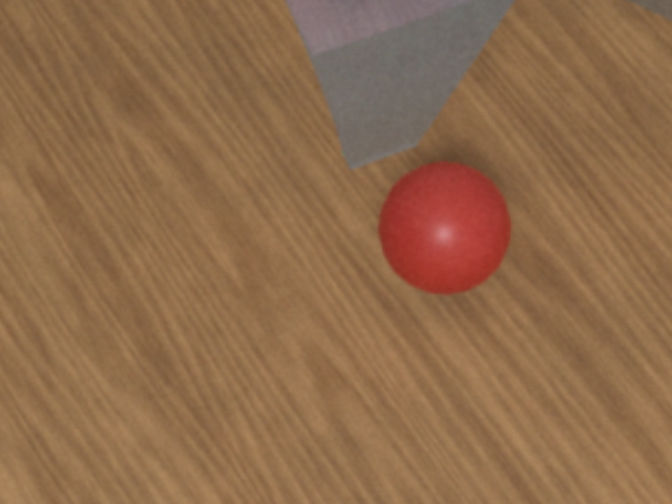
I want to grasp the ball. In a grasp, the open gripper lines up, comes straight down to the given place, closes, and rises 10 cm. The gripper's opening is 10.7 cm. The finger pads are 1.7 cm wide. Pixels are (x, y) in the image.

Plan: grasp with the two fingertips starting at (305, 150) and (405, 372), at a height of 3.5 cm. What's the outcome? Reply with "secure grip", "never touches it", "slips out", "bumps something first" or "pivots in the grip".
never touches it
